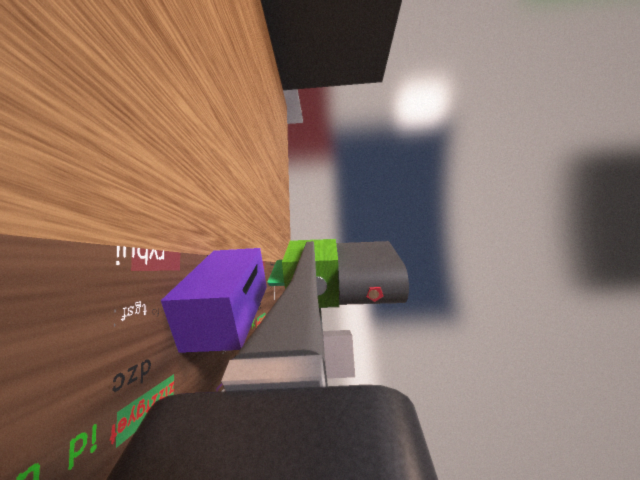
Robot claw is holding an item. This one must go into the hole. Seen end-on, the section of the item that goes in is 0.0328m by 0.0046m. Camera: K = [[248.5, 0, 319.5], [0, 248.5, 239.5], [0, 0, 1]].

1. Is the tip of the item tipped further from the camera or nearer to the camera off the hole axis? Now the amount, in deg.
0°
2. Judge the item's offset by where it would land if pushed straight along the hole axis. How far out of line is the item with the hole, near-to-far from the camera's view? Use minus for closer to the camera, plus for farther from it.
+5.9 mm
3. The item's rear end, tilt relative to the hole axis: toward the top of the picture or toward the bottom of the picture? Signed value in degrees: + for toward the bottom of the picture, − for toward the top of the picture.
1
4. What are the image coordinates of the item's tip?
[272, 273]
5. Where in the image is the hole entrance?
[251, 279]
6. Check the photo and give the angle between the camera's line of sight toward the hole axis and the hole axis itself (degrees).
72°
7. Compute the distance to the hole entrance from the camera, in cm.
17.0 cm
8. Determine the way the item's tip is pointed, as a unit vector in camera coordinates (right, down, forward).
[-1.00, 0.04, 0.04]
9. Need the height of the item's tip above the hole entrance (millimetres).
12.8 mm
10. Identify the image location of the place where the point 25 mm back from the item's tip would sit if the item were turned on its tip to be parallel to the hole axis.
[309, 271]
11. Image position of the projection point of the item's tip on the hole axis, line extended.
[270, 278]
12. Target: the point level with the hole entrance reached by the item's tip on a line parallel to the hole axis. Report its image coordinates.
[254, 274]
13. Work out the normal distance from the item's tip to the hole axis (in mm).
6.6 mm
